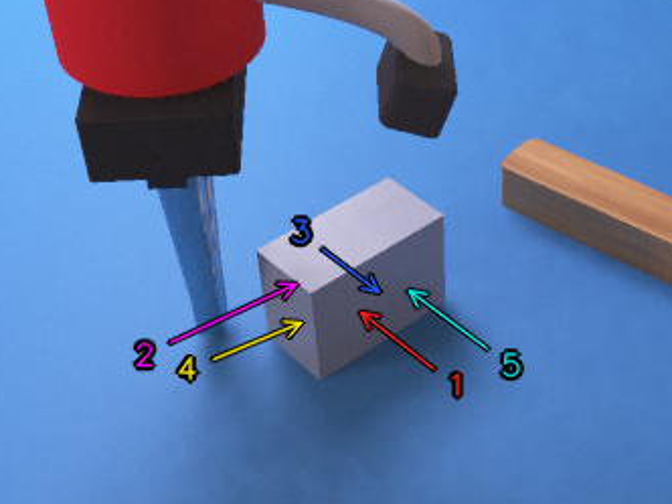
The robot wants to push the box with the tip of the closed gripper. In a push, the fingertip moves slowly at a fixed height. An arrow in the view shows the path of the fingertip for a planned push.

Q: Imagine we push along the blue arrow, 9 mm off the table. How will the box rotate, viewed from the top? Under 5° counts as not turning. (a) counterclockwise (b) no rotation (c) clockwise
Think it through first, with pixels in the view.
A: The push goes from (322, 249) to (378, 291).
In the view, it goes mostly right.
The center of mass is at (354, 276). Projected to the push's height, it's at (357, 303).
The push's line passes above the center of mass.
Pushing right, above the center of mass, turns it clockwise.
Answer: c
